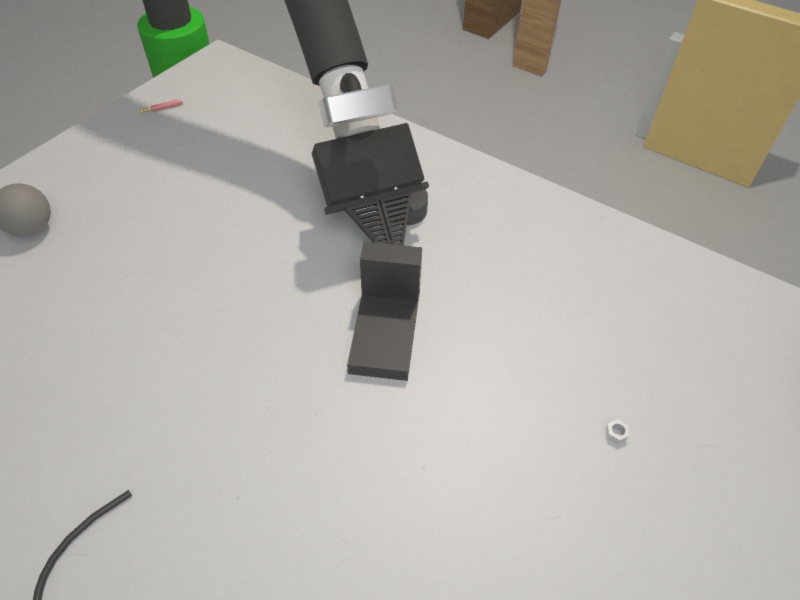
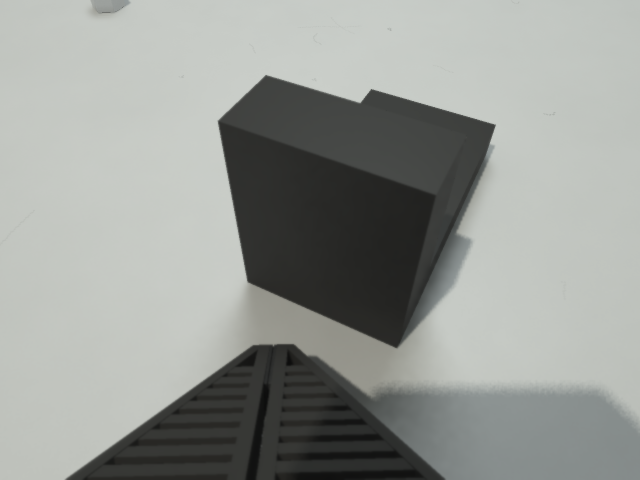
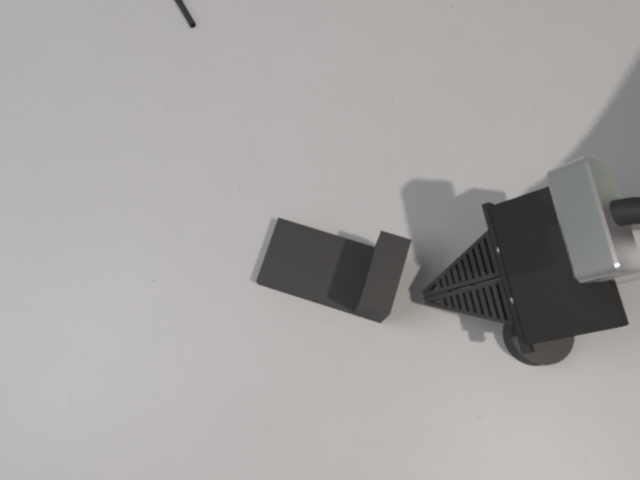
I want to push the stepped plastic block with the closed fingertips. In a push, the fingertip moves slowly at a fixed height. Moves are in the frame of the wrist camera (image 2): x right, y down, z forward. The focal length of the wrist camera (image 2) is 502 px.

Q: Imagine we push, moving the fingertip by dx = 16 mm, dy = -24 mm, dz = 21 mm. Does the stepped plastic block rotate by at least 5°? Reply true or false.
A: false

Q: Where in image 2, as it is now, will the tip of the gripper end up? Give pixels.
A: (333, 260)

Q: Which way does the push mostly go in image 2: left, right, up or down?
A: up

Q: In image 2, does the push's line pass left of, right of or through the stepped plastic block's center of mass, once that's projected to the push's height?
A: Through it
